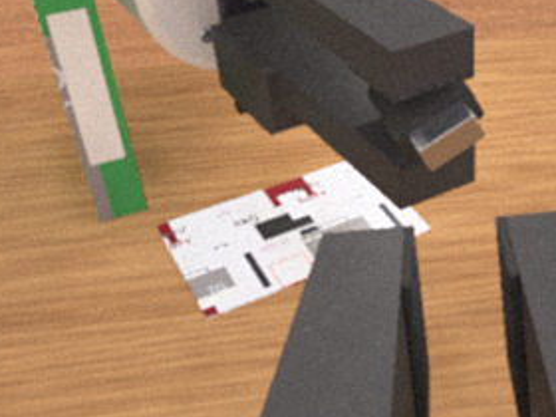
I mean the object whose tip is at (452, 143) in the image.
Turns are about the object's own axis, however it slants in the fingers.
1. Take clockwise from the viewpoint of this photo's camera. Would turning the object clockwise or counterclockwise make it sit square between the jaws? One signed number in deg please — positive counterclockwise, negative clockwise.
-26
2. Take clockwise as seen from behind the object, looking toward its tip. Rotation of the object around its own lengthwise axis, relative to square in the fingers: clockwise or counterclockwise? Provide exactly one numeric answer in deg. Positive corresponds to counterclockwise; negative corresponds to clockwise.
-26
